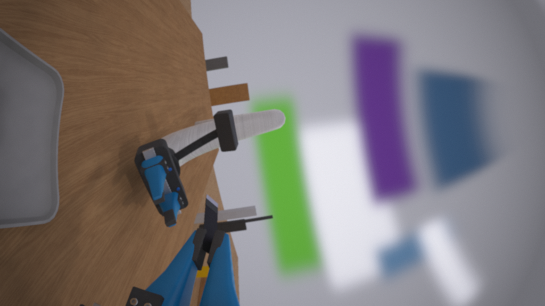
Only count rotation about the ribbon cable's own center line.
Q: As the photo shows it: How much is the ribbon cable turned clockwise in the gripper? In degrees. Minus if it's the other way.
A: -29
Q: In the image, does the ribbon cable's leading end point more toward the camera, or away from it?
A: Away
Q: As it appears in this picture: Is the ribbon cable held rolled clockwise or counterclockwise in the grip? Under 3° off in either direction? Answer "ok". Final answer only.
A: Counterclockwise
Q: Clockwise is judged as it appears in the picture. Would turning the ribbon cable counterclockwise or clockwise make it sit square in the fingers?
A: Clockwise
